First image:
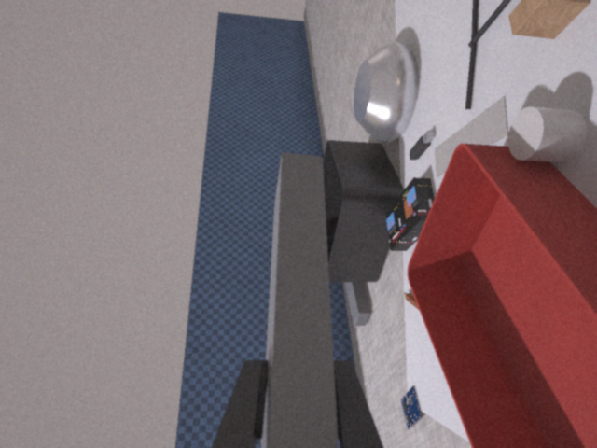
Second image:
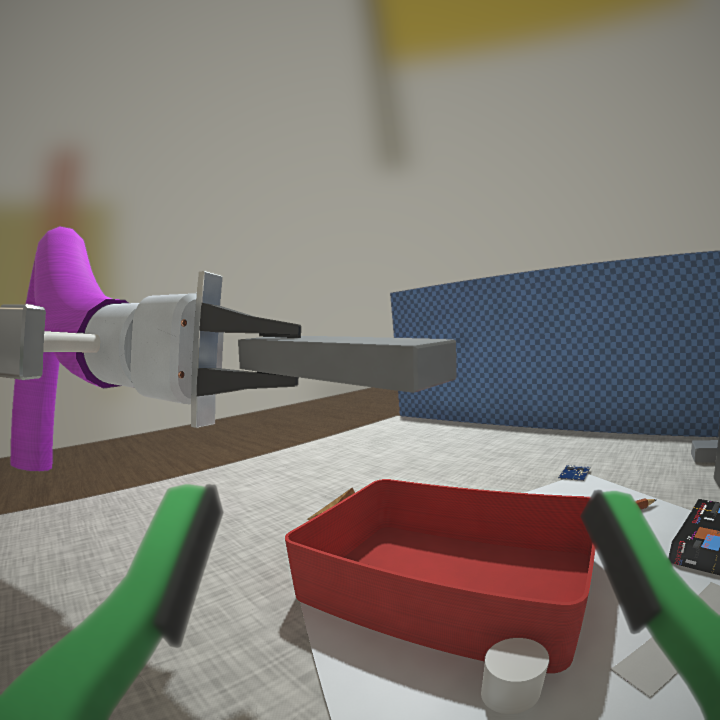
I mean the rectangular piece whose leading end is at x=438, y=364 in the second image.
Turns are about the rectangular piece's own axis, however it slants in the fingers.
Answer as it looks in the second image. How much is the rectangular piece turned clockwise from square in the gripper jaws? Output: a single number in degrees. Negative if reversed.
-8

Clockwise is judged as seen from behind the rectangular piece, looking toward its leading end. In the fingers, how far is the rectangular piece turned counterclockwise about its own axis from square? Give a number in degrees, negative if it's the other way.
-8

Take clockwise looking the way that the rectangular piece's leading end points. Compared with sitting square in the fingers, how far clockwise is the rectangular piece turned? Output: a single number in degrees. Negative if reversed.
8
